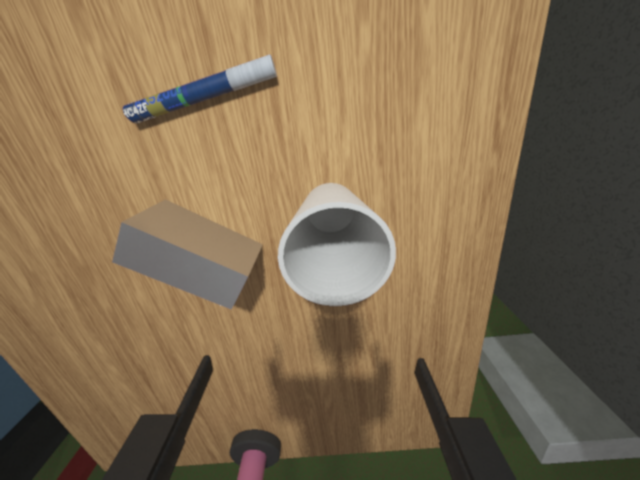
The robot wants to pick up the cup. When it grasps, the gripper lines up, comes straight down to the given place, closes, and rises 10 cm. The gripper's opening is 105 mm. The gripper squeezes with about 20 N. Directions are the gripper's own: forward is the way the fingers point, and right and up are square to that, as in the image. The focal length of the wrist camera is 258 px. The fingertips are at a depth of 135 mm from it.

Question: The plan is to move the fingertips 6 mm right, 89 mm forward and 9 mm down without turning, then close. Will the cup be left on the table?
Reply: Yes

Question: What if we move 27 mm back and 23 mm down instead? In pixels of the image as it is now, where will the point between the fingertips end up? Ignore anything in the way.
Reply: (312, 449)

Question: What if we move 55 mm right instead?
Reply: (419, 364)

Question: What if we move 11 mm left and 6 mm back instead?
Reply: (292, 372)

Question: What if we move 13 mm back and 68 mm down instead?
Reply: (312, 464)

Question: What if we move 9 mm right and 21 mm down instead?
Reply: (329, 390)

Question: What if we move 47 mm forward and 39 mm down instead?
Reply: (314, 346)

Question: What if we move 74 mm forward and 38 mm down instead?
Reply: (315, 320)
